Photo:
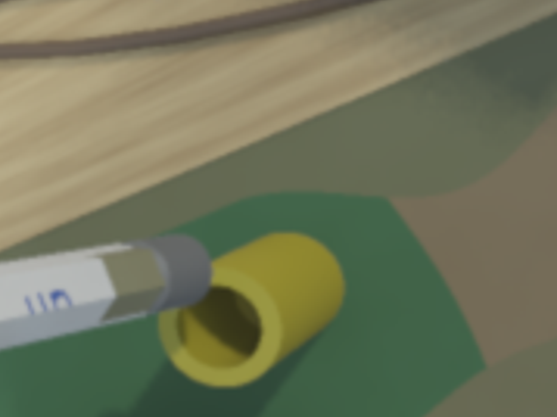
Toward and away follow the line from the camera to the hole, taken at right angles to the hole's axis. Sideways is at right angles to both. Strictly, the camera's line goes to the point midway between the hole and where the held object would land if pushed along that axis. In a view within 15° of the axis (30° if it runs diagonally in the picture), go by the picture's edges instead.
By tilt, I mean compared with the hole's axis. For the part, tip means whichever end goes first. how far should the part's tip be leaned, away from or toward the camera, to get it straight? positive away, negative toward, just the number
+7°

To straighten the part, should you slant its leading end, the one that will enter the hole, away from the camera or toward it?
away

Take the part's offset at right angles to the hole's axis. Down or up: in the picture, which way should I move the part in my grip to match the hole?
down

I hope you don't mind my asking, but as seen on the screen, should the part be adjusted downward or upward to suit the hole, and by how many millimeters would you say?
Downward, 9 mm

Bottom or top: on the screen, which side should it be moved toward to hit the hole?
bottom

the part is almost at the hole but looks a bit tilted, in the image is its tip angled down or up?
its tip is angled down.

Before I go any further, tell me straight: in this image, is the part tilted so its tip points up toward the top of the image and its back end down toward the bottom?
No

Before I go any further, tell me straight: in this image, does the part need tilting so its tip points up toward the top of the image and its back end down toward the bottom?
Yes
